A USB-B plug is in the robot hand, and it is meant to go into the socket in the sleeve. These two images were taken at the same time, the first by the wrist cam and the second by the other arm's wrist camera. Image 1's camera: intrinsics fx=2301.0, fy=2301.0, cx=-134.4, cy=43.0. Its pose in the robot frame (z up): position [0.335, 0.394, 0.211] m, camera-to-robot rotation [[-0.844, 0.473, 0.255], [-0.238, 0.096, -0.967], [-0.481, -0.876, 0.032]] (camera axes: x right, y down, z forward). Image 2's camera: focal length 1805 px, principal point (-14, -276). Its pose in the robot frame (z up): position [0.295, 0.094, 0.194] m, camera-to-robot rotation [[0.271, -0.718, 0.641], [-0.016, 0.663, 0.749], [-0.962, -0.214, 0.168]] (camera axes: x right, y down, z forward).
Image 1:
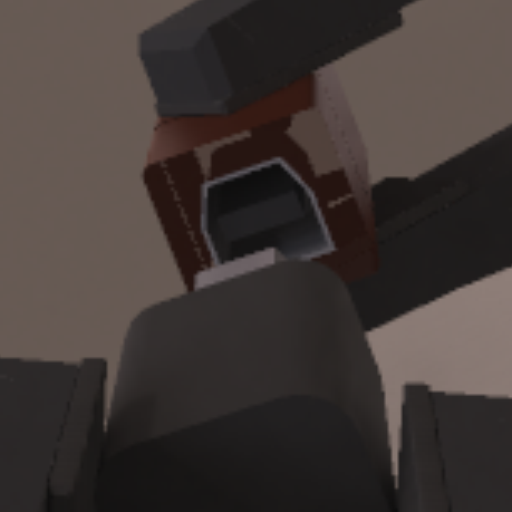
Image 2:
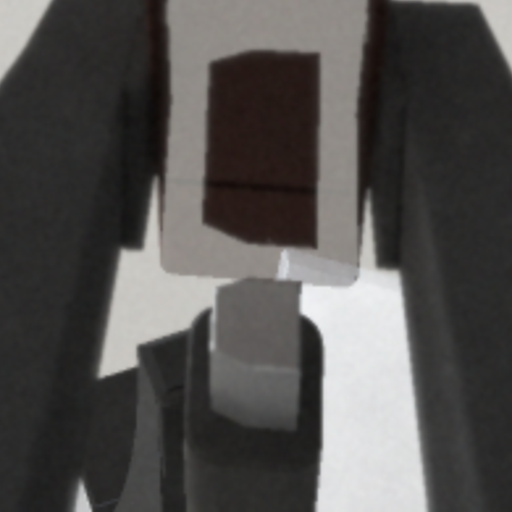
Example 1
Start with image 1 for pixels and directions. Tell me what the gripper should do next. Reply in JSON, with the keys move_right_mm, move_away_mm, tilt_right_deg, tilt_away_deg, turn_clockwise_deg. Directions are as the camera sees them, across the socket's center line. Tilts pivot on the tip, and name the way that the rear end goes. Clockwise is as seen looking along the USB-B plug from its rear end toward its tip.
{"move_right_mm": 0.0, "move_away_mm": 0.0, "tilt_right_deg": 0, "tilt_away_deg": 0, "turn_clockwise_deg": 0}
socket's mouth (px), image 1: (260, 219)
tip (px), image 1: (255, 307)
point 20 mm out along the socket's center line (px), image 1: (255, 298)
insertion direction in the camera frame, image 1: [0.18, -0.20, 0.96]
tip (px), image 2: (256, 321)
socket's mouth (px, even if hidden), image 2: (260, 187)
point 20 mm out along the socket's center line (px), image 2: (257, 309)
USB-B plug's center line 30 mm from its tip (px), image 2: (251, 463)
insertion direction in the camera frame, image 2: [-0.09, -0.68, -0.72]
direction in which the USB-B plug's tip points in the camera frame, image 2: [-0.09, -0.69, -0.72]
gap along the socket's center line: 22.3 mm
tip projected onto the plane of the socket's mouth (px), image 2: (260, 187)
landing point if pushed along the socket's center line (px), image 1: (260, 219)
